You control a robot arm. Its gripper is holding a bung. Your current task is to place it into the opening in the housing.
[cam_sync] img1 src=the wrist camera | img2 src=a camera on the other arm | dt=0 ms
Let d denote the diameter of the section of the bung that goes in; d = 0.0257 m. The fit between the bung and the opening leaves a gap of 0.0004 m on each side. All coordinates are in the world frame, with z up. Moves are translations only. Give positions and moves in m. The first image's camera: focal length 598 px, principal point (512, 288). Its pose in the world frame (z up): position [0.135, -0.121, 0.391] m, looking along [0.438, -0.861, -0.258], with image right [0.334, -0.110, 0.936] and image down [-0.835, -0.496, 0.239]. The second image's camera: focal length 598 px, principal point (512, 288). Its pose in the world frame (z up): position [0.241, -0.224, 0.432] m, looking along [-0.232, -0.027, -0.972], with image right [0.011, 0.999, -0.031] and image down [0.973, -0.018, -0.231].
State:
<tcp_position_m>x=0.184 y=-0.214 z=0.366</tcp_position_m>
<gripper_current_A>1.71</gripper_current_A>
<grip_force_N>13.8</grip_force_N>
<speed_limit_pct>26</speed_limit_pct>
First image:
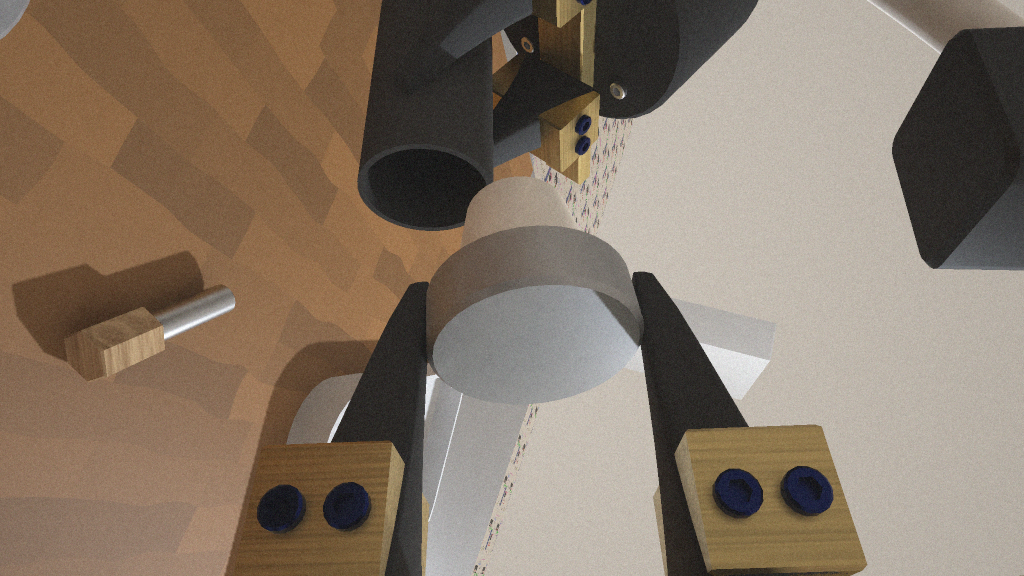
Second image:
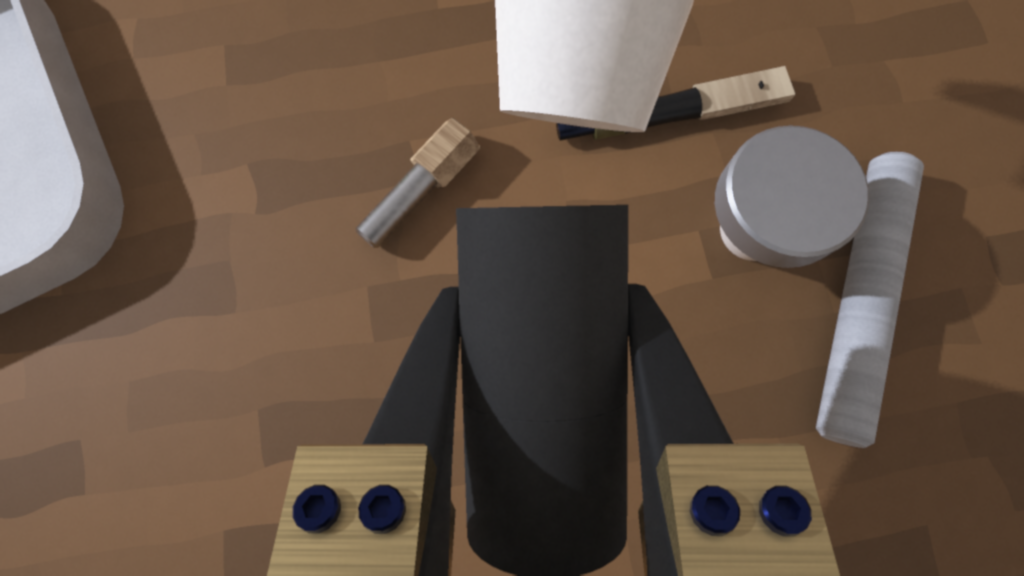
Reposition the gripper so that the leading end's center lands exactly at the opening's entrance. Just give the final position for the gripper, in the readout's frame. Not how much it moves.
x=0.188 y=-0.218 z=0.344
